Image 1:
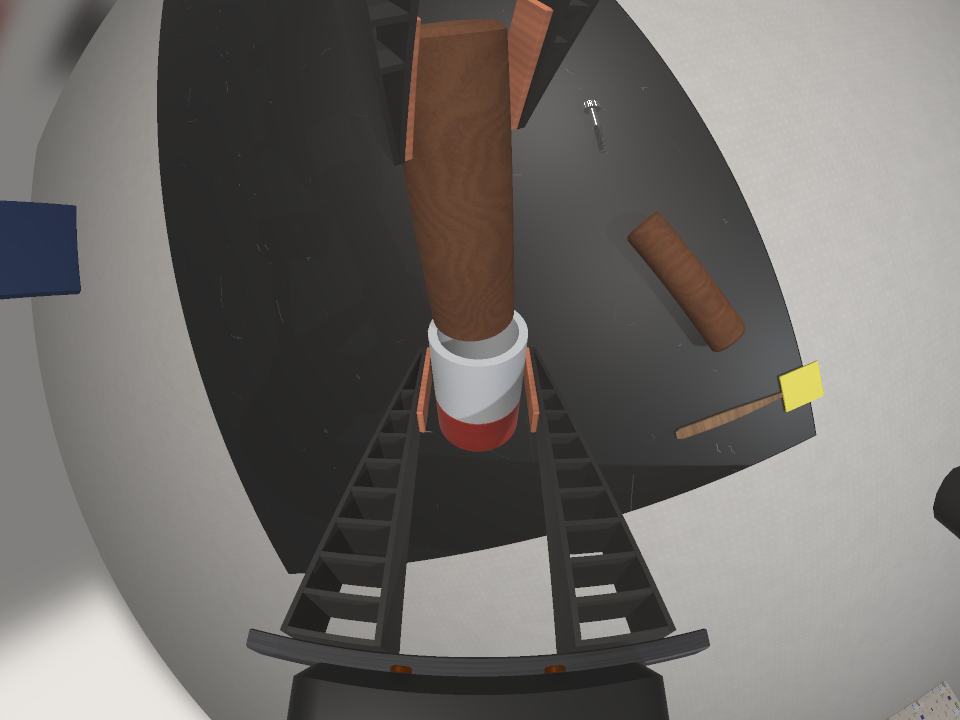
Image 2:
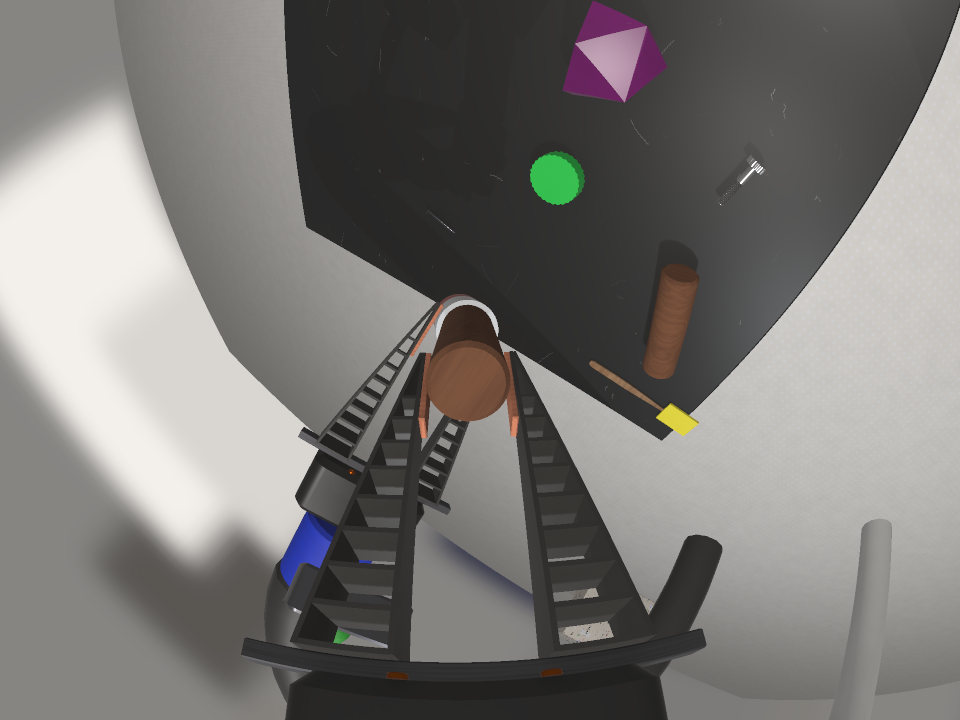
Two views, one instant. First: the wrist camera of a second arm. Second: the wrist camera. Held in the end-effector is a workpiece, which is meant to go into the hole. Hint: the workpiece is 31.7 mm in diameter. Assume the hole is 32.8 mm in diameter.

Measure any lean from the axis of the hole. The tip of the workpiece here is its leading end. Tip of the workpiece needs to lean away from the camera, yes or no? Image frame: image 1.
No

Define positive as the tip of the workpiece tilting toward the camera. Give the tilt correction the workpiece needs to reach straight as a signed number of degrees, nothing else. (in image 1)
5.2

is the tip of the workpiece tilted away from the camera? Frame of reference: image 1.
yes

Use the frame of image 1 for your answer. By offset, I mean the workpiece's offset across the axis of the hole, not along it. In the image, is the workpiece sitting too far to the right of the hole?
No

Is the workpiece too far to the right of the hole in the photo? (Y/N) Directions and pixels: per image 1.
N

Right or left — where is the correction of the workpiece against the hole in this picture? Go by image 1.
Right

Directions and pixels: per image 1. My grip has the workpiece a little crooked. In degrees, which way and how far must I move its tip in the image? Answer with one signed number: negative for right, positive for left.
3.9°

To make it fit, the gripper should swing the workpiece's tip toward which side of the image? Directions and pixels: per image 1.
Left

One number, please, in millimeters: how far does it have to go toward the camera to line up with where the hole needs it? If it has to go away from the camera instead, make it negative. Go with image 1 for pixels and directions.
+1 mm
